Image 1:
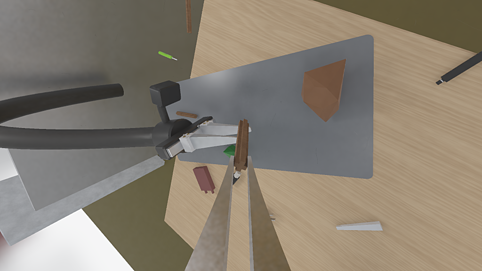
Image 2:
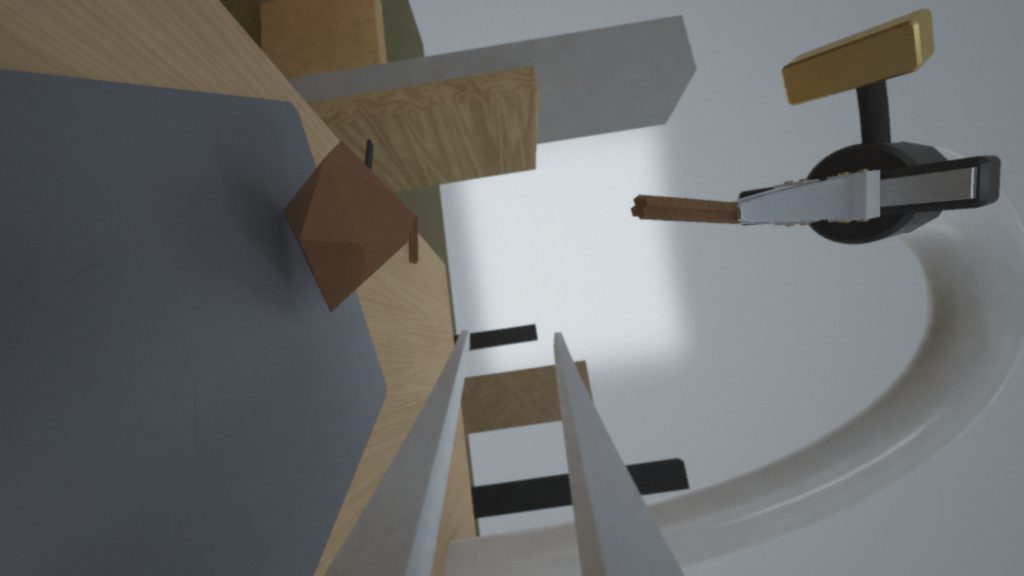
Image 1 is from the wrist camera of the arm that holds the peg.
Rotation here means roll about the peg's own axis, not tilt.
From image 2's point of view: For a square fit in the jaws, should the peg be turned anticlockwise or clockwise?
Clockwise
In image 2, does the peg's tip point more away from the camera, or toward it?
Toward
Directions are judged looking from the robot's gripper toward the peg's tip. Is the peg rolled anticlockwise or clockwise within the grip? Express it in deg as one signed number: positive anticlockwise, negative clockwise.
-22.5
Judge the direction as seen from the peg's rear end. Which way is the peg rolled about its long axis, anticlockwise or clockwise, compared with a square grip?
Clockwise
